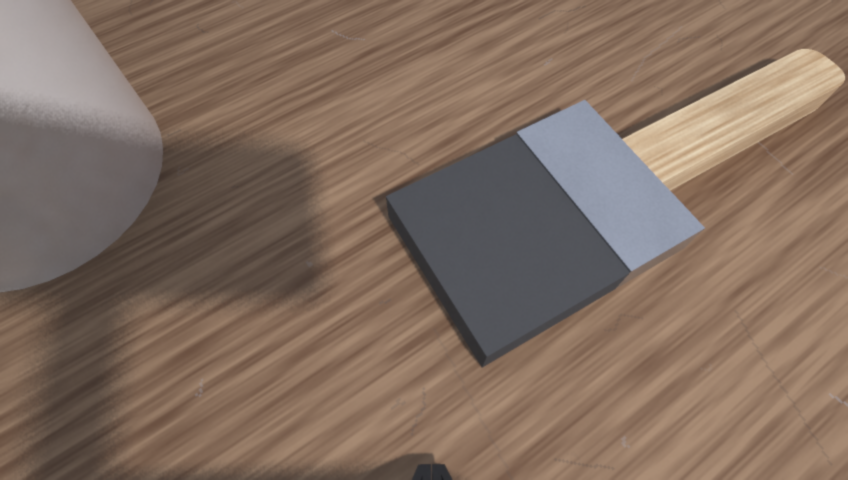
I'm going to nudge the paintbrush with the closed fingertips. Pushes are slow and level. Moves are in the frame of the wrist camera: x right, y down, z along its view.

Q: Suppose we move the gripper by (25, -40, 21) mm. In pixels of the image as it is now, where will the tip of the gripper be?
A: (521, 293)

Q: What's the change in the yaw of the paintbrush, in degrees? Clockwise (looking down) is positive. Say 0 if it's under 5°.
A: 0

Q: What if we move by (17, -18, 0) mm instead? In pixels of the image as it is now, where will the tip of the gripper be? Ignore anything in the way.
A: (502, 399)

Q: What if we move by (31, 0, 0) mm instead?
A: (563, 475)
